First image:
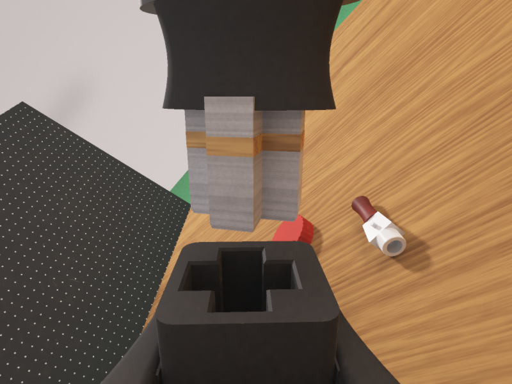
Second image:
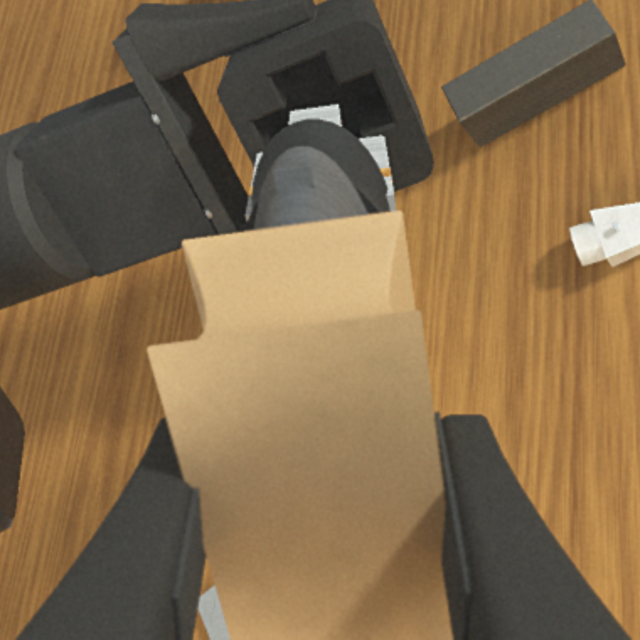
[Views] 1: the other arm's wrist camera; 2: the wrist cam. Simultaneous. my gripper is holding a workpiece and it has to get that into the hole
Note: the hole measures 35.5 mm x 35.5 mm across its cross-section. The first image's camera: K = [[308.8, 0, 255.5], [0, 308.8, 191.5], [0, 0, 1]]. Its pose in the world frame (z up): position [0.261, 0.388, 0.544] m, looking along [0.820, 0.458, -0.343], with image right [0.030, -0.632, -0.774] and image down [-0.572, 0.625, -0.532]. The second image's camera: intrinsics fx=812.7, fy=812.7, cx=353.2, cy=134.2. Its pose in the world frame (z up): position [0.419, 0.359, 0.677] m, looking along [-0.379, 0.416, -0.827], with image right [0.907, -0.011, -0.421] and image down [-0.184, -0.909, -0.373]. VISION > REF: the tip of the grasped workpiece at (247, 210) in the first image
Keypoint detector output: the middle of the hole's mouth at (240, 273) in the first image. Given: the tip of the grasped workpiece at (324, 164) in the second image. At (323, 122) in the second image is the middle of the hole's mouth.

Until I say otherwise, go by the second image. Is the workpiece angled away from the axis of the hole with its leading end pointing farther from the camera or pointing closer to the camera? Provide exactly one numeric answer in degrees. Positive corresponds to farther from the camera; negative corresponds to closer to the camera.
0
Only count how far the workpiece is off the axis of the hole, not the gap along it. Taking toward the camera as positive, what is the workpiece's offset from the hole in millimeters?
-2.3 mm
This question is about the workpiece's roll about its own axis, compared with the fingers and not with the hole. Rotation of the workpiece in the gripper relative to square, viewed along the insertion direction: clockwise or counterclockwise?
Counterclockwise
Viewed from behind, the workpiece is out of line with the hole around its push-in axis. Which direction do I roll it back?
Counterclockwise
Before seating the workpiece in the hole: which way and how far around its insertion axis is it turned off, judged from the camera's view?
clockwise 15°
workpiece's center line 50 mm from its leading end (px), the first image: (245, 28)
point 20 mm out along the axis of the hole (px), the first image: (240, 216)
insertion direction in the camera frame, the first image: [0.00, 0.96, 0.29]
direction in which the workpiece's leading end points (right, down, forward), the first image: [0.00, 0.96, 0.29]
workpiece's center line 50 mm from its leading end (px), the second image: (323, 272)
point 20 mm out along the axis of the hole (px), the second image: (323, 152)
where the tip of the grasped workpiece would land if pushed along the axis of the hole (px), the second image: (324, 130)
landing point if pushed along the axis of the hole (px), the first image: (247, 275)
